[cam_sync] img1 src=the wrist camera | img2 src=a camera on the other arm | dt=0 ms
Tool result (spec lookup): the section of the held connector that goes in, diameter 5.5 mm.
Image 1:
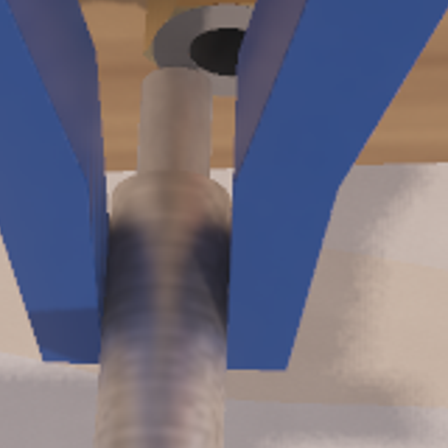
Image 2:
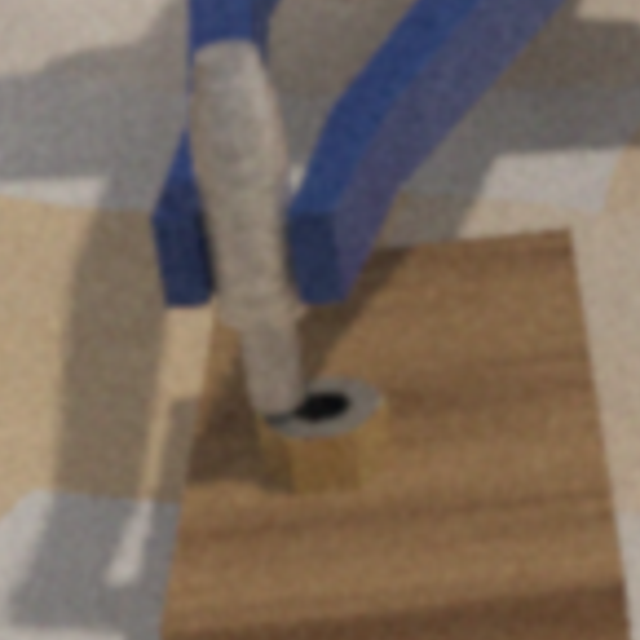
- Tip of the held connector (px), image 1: [178, 78]
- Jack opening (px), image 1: [229, 52]
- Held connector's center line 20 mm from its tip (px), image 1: [165, 309]
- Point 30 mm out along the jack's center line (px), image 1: [211, 409]
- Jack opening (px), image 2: [321, 407]
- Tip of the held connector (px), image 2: [279, 404]
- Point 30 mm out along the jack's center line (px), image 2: [278, 137]
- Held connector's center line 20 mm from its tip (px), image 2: [251, 227]
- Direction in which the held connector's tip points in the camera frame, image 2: [0.10, 0.90, 0.42]
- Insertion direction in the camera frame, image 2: [0.11, 0.90, 0.42]
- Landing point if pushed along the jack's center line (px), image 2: [281, 417]
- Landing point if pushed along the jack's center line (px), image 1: [179, 63]
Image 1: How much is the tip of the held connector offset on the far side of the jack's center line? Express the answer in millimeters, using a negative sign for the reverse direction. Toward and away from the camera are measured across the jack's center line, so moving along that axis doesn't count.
1.8
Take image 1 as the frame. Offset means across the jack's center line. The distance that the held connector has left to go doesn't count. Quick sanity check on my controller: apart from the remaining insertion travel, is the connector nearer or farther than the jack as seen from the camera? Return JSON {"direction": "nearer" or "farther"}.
{"direction": "farther"}
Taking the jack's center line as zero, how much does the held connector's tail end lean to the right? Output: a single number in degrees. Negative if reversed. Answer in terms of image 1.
0.7
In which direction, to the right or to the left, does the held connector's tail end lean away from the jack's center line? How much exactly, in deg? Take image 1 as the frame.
0.7° right
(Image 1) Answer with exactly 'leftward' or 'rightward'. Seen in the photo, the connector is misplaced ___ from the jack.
leftward
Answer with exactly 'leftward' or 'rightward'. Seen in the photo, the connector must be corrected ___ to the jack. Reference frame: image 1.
rightward
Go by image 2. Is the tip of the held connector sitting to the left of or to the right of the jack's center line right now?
Left
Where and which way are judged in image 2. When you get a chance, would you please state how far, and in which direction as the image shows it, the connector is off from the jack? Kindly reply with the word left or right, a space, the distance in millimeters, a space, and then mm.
left 4.2 mm
